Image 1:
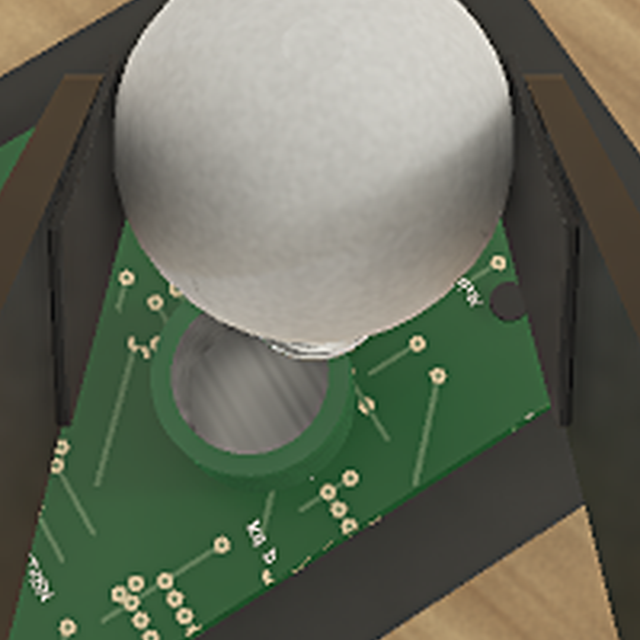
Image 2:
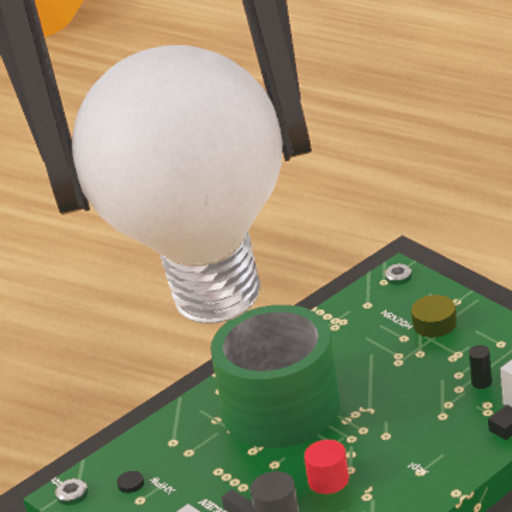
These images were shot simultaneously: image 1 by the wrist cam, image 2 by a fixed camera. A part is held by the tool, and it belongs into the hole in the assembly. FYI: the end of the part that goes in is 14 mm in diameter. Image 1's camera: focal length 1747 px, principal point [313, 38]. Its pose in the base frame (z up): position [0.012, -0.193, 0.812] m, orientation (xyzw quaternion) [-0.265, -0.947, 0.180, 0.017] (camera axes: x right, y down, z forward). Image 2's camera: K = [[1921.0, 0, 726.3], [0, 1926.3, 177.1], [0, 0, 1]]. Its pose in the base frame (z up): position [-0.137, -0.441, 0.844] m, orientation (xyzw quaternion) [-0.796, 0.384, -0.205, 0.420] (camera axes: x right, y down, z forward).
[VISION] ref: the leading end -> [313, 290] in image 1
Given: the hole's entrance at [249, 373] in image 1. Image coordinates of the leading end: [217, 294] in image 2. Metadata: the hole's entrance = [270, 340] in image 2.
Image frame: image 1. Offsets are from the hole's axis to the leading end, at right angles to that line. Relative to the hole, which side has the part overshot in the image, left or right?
Right
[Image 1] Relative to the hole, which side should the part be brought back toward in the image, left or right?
Left
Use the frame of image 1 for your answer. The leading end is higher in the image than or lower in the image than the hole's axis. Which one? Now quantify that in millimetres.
higher, 4.9 mm
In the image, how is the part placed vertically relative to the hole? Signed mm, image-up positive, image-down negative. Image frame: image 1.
+4.9 mm
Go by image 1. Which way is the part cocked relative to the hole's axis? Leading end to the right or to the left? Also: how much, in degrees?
left, 4°
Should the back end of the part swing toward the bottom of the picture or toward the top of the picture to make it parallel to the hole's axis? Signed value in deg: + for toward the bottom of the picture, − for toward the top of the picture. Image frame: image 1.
8
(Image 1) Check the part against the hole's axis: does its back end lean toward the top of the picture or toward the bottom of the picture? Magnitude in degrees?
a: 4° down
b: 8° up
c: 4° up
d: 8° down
b
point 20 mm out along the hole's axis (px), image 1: [227, 334]
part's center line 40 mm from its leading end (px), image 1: [313, 89]
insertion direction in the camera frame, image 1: [0.06, 0.35, 0.93]
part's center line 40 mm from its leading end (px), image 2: [167, 104]
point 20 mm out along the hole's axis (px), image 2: [254, 244]
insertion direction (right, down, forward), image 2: [0.00, 0.83, 0.56]
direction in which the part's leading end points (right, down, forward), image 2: [0.00, 0.73, 0.69]
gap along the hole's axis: 15.4 mm
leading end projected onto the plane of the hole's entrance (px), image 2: [231, 368]
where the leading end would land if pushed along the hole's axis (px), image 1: [323, 323]
